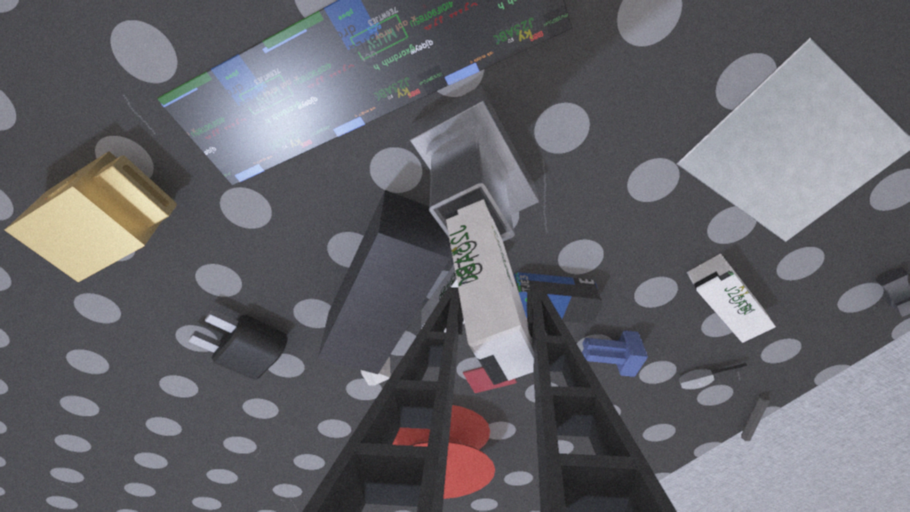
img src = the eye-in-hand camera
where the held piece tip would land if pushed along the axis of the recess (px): [473, 223]
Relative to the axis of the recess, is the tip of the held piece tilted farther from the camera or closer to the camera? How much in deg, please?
1 degree farther
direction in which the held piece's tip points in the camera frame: [-0.11, -0.62, 0.77]
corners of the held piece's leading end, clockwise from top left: [448, 214], [482, 200], [499, 238], [466, 250]
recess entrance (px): [472, 222]
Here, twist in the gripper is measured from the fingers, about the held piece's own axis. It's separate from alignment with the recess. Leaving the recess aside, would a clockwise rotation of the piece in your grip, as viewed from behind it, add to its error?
No
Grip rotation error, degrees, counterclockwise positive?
+20°
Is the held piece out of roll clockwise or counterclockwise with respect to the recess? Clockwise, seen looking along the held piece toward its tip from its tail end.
clockwise
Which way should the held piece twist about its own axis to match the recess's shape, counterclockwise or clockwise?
counterclockwise
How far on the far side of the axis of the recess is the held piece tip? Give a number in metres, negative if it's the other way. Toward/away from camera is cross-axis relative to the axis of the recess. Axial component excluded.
0.0006
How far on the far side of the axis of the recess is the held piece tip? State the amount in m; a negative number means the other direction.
0.0006
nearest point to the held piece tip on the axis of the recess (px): [473, 225]
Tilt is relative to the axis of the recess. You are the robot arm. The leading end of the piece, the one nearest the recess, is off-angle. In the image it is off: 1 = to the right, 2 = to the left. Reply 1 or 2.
2
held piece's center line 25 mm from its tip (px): [485, 273]
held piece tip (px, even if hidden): [474, 226]
